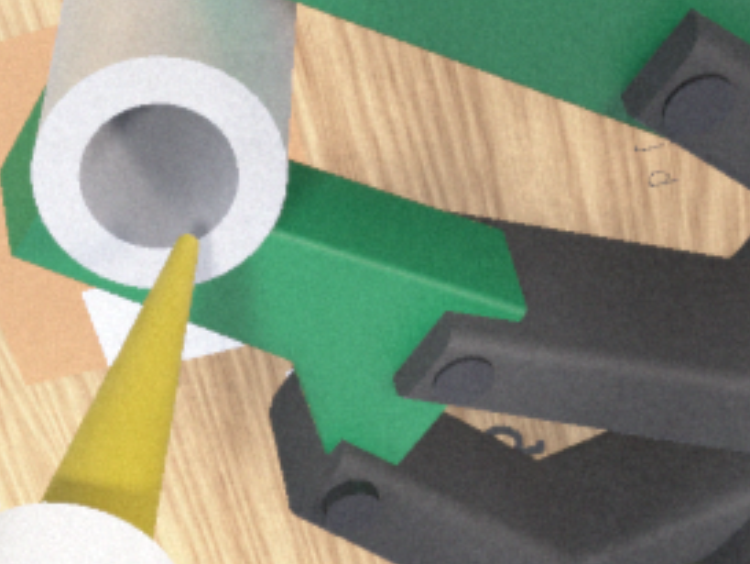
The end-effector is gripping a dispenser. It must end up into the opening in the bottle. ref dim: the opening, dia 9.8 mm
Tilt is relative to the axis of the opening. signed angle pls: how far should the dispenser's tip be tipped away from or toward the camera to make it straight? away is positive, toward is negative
+5°
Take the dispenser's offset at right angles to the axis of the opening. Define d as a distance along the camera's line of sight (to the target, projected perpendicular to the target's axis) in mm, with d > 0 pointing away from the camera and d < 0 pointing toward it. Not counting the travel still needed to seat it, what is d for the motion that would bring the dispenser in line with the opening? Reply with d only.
-1.5
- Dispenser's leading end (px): x=187, y=244
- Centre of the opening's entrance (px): x=158, y=178
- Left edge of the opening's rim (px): x=79, y=171
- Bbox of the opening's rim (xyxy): [78, 103, 238, 248]
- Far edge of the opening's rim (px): x=151, y=248
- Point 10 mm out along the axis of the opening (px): x=146, y=273
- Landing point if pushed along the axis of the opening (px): x=192, y=203
